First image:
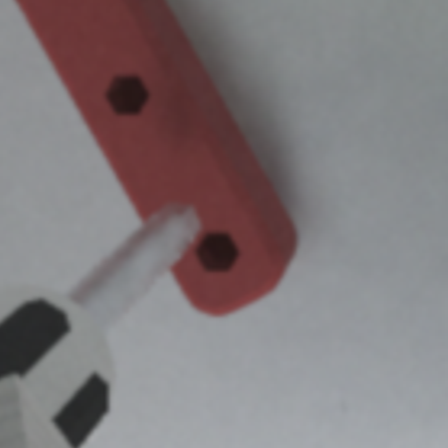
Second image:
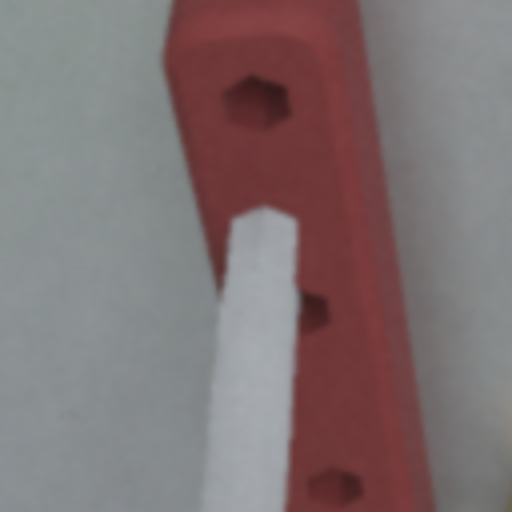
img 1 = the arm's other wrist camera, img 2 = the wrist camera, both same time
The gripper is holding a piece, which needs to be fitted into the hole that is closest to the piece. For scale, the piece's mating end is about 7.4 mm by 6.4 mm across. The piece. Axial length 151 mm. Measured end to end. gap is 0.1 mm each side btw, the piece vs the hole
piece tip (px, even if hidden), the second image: [265, 231]
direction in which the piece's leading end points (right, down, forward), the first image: [0.23, -0.09, 0.97]
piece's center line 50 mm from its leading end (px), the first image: [104, 295]
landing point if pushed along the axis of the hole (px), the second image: [272, 163]
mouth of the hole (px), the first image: [217, 252]

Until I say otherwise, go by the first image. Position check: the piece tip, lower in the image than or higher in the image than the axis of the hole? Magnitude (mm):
higher, 6.7 mm

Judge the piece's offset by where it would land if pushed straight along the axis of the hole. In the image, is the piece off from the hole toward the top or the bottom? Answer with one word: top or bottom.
top
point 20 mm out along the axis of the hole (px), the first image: [196, 278]
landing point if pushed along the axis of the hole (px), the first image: [190, 211]

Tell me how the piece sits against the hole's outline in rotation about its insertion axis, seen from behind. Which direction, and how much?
Clockwise, 7 degrees
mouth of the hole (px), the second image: [256, 104]
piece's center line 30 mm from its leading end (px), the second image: [247, 447]
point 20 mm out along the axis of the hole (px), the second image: [241, 230]
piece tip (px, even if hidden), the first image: [178, 223]

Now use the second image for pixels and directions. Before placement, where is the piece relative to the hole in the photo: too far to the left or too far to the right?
It's too far to the right.

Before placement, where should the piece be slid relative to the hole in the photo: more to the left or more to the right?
It should be slid more to the left.

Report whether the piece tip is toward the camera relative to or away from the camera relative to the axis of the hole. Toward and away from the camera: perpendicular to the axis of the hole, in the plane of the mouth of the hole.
away
